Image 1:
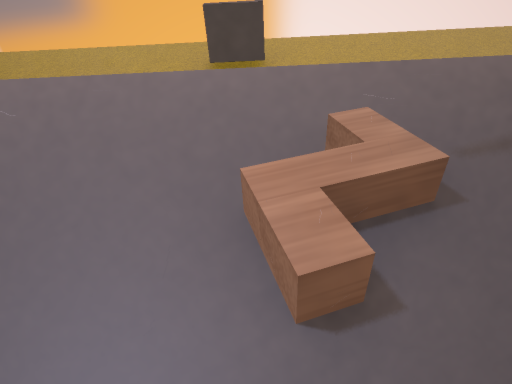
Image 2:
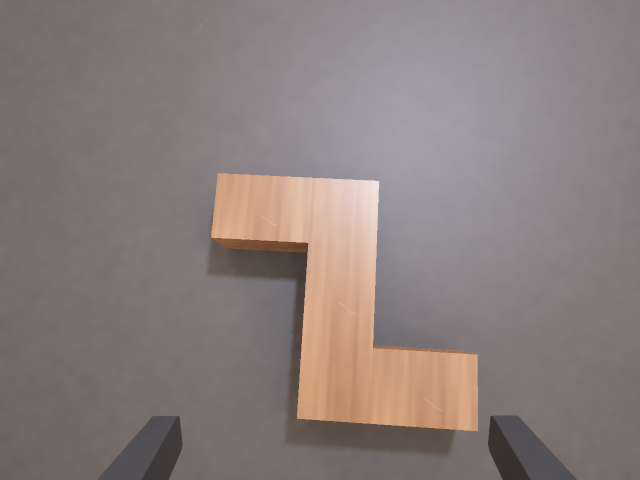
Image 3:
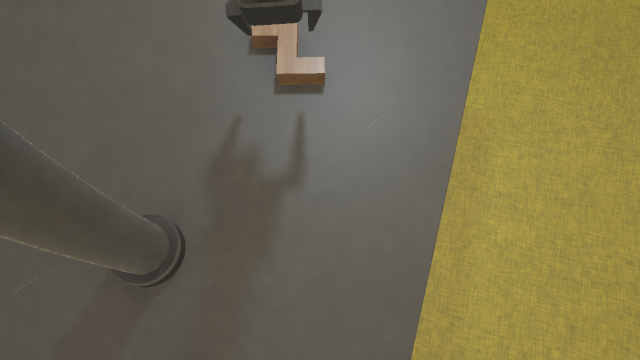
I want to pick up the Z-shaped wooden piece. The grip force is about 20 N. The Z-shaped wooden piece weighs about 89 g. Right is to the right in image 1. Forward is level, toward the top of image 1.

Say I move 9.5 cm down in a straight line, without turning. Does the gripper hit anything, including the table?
Yes.
